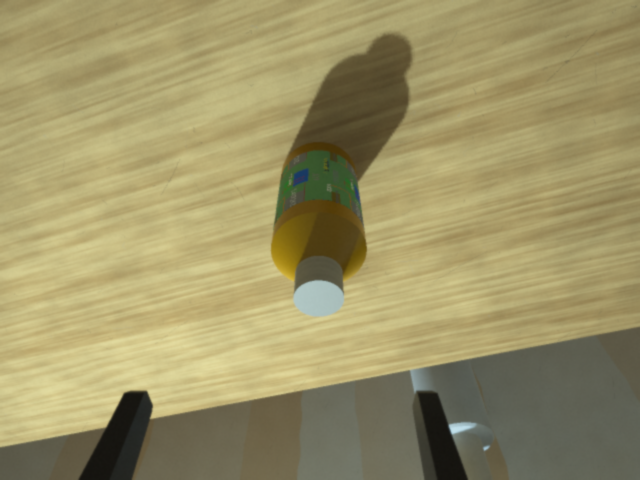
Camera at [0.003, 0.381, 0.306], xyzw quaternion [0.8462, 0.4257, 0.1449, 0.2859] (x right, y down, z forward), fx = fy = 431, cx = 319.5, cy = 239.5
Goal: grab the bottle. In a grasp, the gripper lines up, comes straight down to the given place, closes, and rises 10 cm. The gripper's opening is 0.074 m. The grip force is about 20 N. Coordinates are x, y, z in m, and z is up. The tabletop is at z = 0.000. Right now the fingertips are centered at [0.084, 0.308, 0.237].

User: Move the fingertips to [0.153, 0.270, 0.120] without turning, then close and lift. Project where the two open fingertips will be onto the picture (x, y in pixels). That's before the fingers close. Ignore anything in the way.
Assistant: [259, 298] and [381, 298]

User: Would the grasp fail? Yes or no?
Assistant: Yes
